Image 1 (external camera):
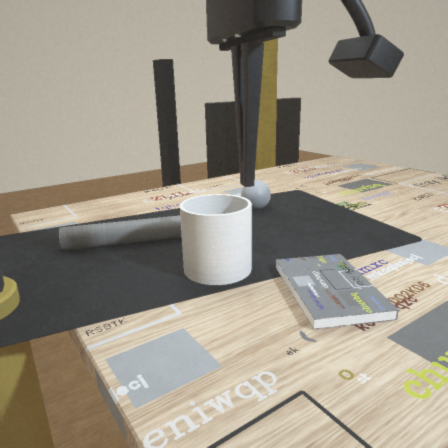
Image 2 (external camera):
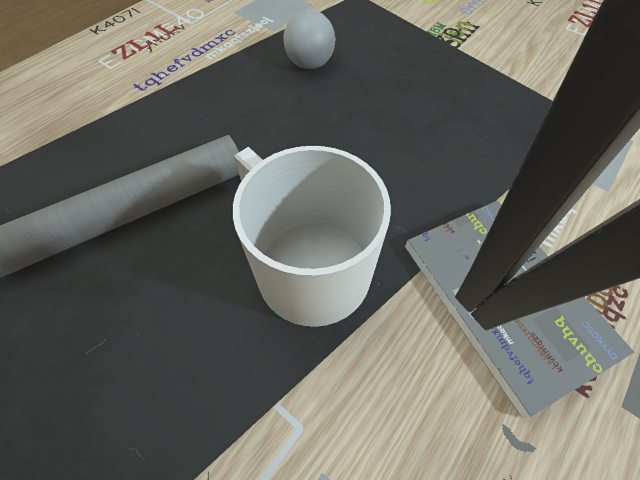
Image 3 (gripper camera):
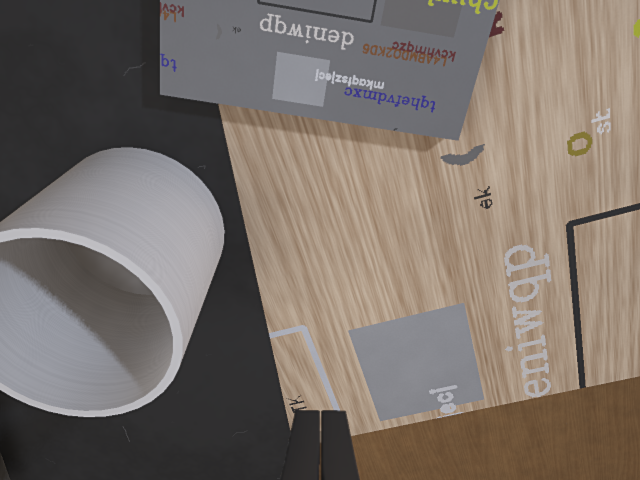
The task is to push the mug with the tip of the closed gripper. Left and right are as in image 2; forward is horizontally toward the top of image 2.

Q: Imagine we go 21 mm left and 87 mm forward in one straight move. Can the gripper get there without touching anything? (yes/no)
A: yes
